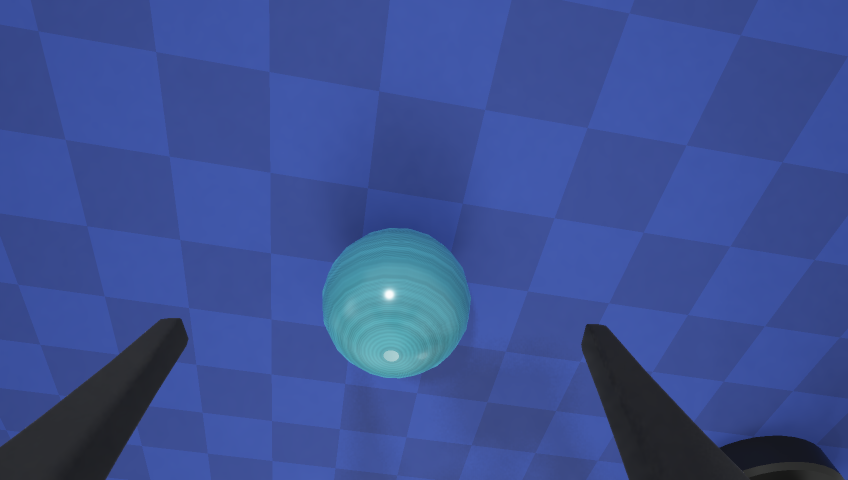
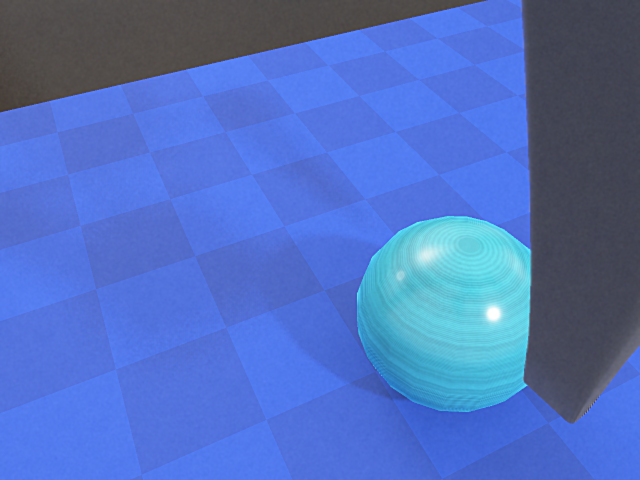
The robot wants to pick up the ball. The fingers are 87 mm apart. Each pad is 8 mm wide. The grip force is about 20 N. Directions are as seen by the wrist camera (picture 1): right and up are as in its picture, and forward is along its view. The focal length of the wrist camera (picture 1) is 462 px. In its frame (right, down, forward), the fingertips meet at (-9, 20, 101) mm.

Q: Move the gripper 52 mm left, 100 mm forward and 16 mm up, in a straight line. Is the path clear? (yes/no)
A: no

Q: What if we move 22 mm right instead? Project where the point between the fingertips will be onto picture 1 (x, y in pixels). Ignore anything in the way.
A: (483, 332)

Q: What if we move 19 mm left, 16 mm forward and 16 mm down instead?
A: (315, 381)

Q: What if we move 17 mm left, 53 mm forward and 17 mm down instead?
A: (345, 350)

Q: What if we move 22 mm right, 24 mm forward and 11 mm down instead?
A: (472, 353)

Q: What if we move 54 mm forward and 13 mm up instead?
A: (397, 261)

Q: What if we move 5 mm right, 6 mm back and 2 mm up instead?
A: (404, 326)

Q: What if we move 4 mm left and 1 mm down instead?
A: (365, 336)
